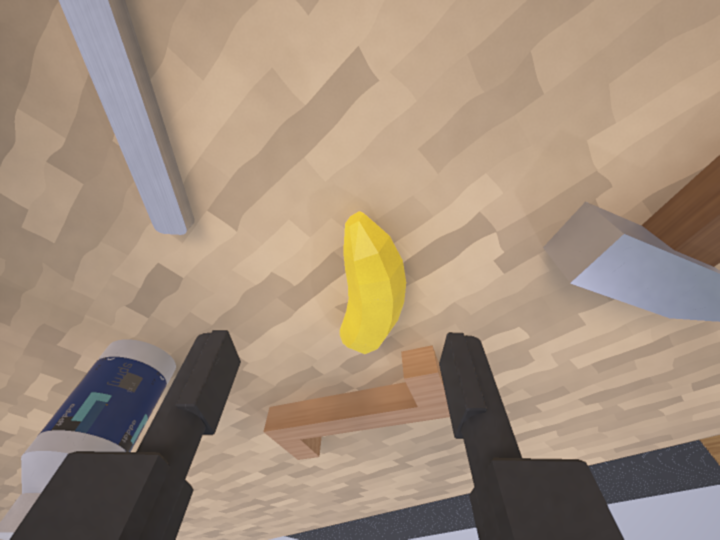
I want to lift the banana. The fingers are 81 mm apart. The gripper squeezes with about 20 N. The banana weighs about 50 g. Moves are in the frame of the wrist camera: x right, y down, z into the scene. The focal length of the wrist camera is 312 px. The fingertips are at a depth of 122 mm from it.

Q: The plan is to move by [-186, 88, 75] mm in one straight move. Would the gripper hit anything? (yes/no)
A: yes
